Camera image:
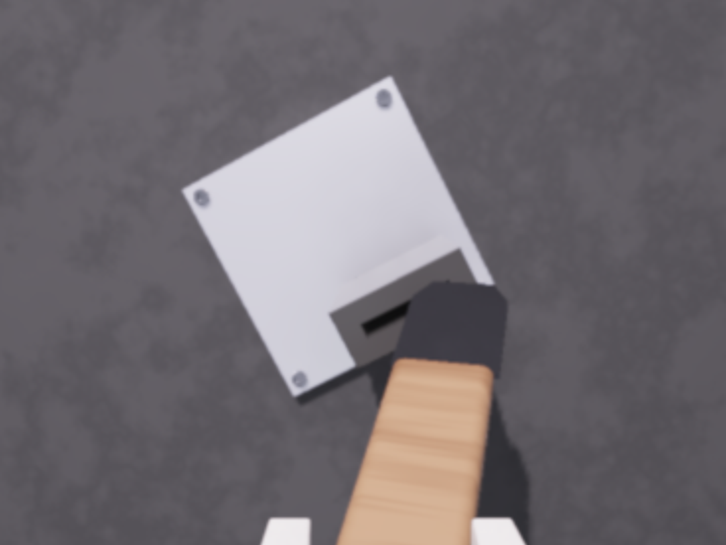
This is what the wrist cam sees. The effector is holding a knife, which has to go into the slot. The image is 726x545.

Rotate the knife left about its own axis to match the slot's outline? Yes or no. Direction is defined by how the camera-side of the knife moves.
yes
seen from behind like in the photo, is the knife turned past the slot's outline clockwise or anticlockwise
clockwise
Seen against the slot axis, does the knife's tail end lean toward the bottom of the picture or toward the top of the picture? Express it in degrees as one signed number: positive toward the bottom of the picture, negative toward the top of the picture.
27
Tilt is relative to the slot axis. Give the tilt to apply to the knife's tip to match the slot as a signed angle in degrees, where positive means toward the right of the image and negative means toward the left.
-13°
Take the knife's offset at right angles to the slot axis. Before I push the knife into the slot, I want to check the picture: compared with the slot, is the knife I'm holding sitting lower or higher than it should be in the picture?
higher
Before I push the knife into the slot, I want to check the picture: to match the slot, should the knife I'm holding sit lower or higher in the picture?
lower
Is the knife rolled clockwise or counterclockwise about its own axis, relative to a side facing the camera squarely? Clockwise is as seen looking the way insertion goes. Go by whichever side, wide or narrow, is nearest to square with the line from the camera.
counterclockwise
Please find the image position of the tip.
[463, 284]
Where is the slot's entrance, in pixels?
[407, 309]
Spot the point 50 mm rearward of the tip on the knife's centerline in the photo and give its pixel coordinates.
[432, 421]
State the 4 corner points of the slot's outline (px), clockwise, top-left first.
[359, 324], [448, 279], [456, 294], [367, 338]
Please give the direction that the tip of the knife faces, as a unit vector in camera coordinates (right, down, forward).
[0.26, -0.56, 0.78]
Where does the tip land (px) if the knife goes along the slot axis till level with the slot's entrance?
[462, 282]
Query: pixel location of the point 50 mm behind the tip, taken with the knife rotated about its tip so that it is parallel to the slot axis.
[496, 318]
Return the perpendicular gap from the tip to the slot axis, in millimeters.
16.2 mm
